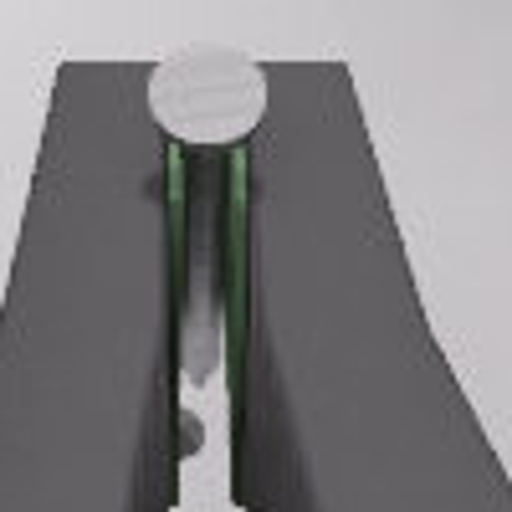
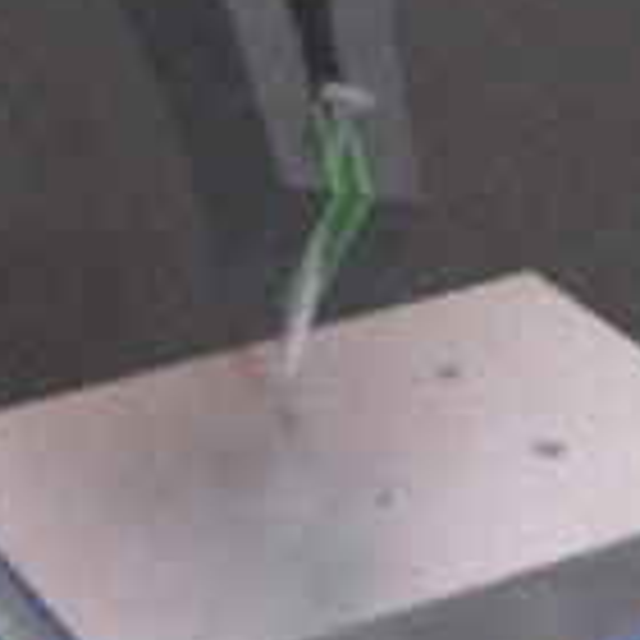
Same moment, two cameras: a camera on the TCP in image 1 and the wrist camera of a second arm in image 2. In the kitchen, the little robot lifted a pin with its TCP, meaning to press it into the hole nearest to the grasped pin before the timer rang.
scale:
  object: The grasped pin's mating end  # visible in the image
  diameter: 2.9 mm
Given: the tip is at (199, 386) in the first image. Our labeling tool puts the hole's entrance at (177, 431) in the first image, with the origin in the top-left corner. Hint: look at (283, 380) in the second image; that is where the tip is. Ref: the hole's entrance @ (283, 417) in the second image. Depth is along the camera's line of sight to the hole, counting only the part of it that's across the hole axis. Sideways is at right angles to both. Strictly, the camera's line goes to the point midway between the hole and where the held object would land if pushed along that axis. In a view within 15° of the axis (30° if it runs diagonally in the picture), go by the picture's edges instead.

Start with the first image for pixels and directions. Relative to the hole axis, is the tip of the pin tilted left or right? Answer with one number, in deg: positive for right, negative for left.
12

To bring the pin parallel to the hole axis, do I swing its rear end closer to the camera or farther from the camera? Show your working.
Tip at (199, 386)
30 mm back along its center line: (206, 132)
If it were straight, that would be at (353, 109)
The difference has a component of 81.0 px closer to the camera
At about 14.1 px/mm, that's 81.0 / 14.1 = 5.7 mm
Its rear end leans asin(5.7 / 30) = 11° that way, so its tip points farther from the camera
Answer: farther

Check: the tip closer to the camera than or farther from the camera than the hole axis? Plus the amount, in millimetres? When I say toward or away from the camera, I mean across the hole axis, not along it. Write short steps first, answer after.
The first image: tip at (199, 386), hole at (177, 431)
The second image: tip at (283, 380), hole at (283, 417)
Let g be the gap along the axis, d the offset away from the first image's camera, and s the offset to the right in the first image
s ≈ -0.2 mm
In the first image it looks 3.0 mm out along the axis: 0.55 g + 0.84 d = 3.0
In the second image it looks 4.2 mm out along the axis: 0.89 g - 0.46 d + 0.09 s = 4.2
Solving: g = 4.9 mm, d = 0.3 mm
Answer: farther, 0.3 mm
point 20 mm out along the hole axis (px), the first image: (271, 262)
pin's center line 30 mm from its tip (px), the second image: (341, 127)
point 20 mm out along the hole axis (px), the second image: (278, 257)
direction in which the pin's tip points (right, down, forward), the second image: [-0.23, 0.96, 0.16]
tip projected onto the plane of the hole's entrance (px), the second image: (284, 419)
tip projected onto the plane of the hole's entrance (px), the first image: (177, 425)
